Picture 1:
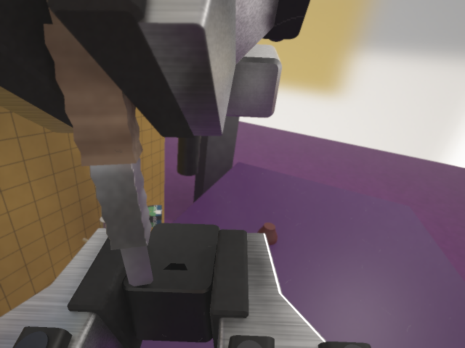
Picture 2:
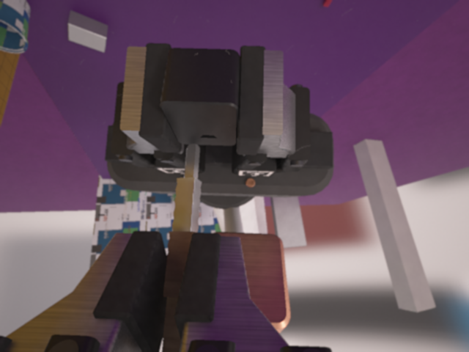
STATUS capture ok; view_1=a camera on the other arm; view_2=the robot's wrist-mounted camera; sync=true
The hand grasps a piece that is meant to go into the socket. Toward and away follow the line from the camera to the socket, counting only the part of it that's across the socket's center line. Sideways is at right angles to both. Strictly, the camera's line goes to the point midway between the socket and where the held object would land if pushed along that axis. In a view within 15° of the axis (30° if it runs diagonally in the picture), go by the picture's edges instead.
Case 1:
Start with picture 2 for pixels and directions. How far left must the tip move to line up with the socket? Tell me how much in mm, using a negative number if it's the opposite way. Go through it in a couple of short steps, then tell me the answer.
Tip at [192, 144], socket at [208, 136]
Gap along the axis ≈ 0.4 mm
Pushed straight in, it lands at [192, 143]
Its miss has a component of 15.0 px left
Scale that way ≈ 3.38 px/mm
Offset = 15.0 / 3.38 = 4.4 mm
So: -4.4

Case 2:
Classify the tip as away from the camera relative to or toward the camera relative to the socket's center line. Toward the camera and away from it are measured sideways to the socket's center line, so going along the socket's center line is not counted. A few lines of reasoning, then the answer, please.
Picture 2: tip at [192, 144], socket at [208, 136]
Picture 1: tip at [142, 283], socket at [176, 266]
Let g be the gap along the axis, d the offset away from picture 2's camera, and s the offset to the right in picture 2
s ≈ -4.5 mm
In picture 2 it looks 2.9 mm out along the axis: 0.88 g + 0.47 d + 0.02 s = 2.9
In picture 1 it looks -1.6 mm out along the axis: 0.7 g - 0.62 d - 0.36 s = -1.6
Solving: g = 0.4 mm, d = 5.6 mm
So: away

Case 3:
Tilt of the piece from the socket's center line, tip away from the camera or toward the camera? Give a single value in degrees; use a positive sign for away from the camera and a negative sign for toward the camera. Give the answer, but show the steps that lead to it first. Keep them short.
Tip at [192, 144]
50 mm back along its center line: [176, 332]
If it were straight, that would be at [173, 333]
The difference has a component of 1.5 px away from the camera
At about 1.46 px/mm, that's 1.5 / 1.46 = 1.0 mm
Its rear end leans asin(1.0 / 50) = 1° that way, so its tip points toward the camera
So: -1

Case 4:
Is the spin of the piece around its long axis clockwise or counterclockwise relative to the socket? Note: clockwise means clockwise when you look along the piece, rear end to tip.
counterclockwise
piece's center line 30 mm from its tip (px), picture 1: [109, 132]
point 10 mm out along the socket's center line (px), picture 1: [171, 228]
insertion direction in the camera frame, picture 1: [-0.01, 0.91, 0.41]
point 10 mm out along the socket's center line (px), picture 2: [206, 168]
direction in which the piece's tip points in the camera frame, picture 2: [0.02, -0.96, 0.29]
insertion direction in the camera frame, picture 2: [0.03, -0.95, 0.31]
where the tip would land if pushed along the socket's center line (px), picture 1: [143, 284]
